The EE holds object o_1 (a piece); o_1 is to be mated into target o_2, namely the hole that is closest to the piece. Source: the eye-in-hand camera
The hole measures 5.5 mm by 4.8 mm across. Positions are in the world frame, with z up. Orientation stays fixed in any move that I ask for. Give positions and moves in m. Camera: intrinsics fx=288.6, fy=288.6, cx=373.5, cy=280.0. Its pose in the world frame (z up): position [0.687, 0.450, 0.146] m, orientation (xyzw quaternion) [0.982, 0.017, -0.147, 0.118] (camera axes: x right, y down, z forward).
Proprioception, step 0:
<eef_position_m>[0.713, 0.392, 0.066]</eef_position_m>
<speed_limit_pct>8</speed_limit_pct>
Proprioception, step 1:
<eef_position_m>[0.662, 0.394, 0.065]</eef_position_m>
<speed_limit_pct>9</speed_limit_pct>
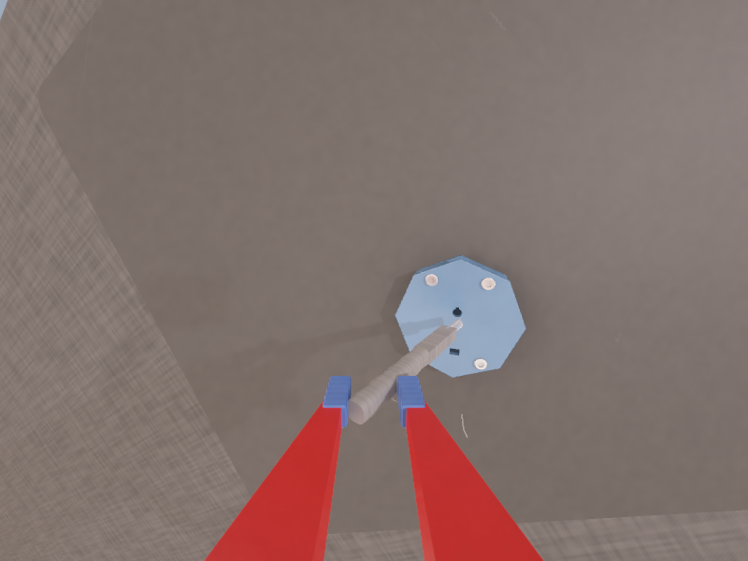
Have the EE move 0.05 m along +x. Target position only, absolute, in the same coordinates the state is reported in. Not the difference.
[0.712, 0.394, 0.065]
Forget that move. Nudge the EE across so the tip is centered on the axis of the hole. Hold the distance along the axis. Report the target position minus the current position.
[-0.001, 0.002, 0.000]
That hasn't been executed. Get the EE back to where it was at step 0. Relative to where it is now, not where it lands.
[0.051, -0.002, 0.001]
